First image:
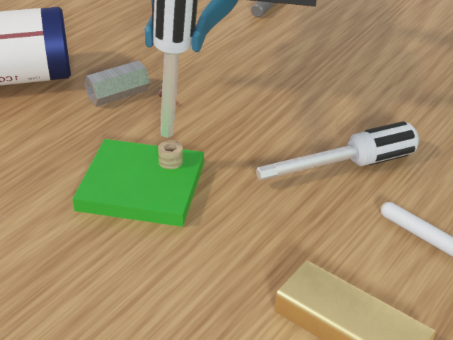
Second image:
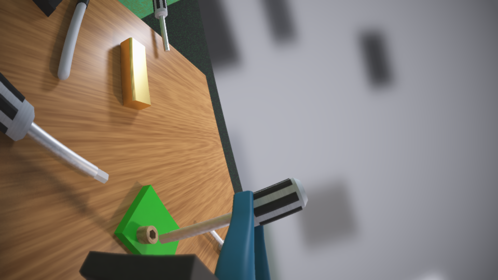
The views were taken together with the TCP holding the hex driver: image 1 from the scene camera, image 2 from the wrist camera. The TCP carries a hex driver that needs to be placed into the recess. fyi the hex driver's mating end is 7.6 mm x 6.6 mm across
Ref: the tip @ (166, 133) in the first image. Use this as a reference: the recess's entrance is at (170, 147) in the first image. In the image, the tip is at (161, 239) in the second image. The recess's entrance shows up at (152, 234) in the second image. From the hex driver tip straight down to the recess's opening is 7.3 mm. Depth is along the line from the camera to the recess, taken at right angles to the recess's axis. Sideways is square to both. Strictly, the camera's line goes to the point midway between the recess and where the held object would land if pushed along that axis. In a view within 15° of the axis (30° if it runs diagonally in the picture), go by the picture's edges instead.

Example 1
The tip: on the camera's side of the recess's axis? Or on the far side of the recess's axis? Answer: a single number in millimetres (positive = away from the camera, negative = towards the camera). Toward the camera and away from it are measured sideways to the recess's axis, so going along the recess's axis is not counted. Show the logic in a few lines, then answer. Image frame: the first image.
The first image: tip at (166, 133), recess at (170, 147)
The second image: tip at (161, 239), recess at (152, 234)
Let g be the gap along the axis, d the offset away from the first image's camera, and s the offset to the right in the first image
s ≈ -1.7 mm
In the first image it looks 7.8 mm out along the axis: 0.8 g + 0.61 d = 7.8
In the second image it looks 3.7 mm across the axis (down is positive): 0.89 d - 0.46 s = 3.7
Solving: g = 7.3 mm, d = 3.3 mm
Answer: 3.3
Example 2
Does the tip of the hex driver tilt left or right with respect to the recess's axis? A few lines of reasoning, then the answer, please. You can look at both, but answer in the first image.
Tip at (166, 133)
50 mm back along its center line: (171, 63)
If it were straight, that would be at (163, 55)
The difference has a component of 6.9 px right
At about 1.96 px/mm, that's 6.9 / 1.96 = 3.5 mm
Its back end leans asin(3.5 / 50) = 4° that way, so its tip points left
Answer: left
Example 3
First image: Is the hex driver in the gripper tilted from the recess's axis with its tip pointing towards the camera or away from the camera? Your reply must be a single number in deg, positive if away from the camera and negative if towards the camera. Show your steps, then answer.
Tip at (166, 133)
50 mm back along its center line: (171, 63)
If it were straight, that would be at (163, 55)
The difference has a component of 7.1 px towards the camera
At about 1.0 px/mm, that's 7.1 / 1.0 = 7.1 mm
Its back end leans asin(7.1 / 50) = 8° that way, so its tip points away from the camera
Answer: 8
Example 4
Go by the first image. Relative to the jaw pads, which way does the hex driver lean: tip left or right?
left
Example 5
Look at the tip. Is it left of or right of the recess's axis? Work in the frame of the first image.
left
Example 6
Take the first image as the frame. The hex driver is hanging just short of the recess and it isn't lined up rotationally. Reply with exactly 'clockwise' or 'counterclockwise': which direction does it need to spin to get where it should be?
counterclockwise
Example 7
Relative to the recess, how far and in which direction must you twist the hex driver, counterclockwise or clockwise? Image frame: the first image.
Twist it 10° counterclockwise.
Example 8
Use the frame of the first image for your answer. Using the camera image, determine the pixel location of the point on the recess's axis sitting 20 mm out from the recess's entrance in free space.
(169, 118)
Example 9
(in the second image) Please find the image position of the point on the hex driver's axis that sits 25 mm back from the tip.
(190, 231)
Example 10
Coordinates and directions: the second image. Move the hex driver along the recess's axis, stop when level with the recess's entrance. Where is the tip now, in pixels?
(153, 239)
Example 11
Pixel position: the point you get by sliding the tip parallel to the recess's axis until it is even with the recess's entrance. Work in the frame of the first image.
(167, 144)
